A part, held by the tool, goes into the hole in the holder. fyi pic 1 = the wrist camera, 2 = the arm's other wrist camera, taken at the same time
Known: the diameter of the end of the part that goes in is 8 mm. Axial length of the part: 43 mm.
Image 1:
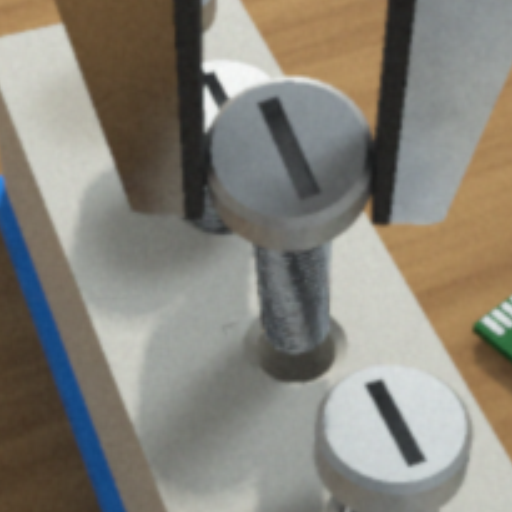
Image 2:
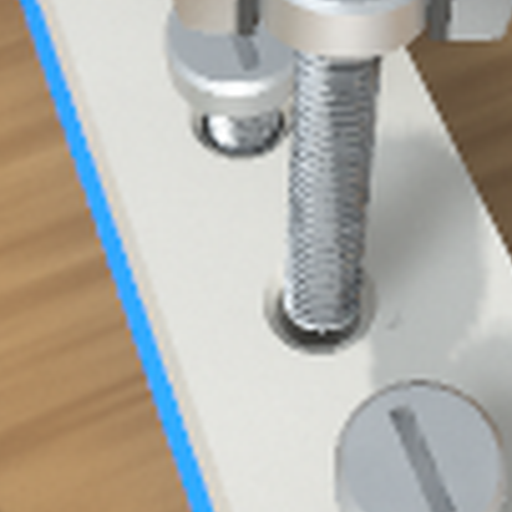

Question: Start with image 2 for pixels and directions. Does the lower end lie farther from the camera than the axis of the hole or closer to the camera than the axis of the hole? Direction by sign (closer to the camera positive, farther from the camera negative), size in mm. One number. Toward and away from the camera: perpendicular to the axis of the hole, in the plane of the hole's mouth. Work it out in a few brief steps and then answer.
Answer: Image 2: lower end at x=321, y=303, hole at x=320, y=301
Image 1: lower end at x=295, y=322, hole at x=295, y=344
Let g be the gap along the axis, d the offset away from image 2's camera, and s the offset to the right in image 2
s ≈ 0.1 mm
In image 2 it looks -0.3 mm out along the axis: 0.42 g + 0.91 d = -0.3
In image 1 it looks 2.5 mm out along the axis: 0.63 g - 0.78 d - 0.02 s = 2.5
Solving: g = 2.3 mm, d = -1.4 mm
Answer: 1.4

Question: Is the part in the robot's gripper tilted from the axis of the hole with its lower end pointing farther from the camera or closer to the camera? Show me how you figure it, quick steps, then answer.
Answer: Lower end at x=321, y=303
30 mm back along its center line: x=337, y=72
If it were straight, that would be at x=323, y=155
The difference has a component of 92.2 px farther from the camera
At about 9.64 px/mm, that's 92.2 / 9.64 = 9.6 mm
Its back end leans asin(9.6 / 30) = 19° that way, so its lower end points closer to the camera
Answer: closer

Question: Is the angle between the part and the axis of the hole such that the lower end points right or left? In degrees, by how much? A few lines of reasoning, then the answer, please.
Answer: Lower end at x=321, y=303
30 mm back along its center line: x=337, y=72
If it were straight, that would be at x=323, y=155
The difference has a component of 12.8 px right
At about 11.31 px/mm, that's 12.8 / 11.31 = 1.1 mm
Its back end leans asin(1.1 / 30) = 2° that way, so its lower end points left
Answer: 2 degrees left
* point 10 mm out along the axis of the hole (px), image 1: x=298, y=286
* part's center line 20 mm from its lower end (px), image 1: x=292, y=251
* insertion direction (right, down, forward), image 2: [-0.03, 0.58, 0.81]
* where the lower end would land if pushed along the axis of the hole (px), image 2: x=321, y=313
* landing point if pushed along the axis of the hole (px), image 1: x=294, y=334
